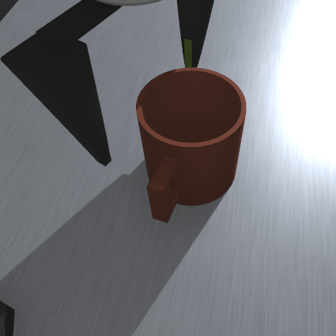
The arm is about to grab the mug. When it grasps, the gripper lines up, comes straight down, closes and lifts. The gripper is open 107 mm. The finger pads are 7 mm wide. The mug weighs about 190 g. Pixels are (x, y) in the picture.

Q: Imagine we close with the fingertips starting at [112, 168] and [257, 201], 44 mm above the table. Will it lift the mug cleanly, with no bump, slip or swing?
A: Yes.
